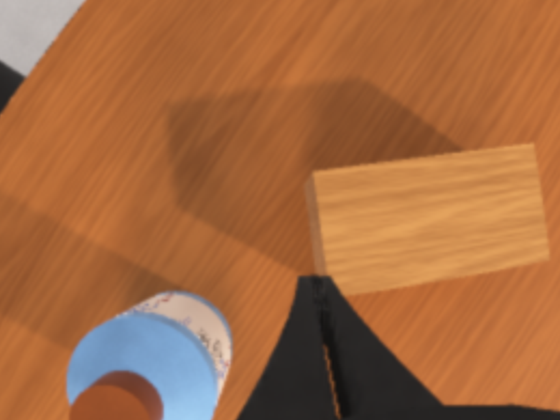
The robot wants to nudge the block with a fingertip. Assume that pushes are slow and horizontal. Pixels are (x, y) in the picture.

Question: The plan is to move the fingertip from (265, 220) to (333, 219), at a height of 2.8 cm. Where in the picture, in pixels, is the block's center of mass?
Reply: (418, 219)

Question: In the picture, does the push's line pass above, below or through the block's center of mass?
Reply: Through it

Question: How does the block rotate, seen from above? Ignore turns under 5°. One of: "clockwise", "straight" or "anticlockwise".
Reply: straight
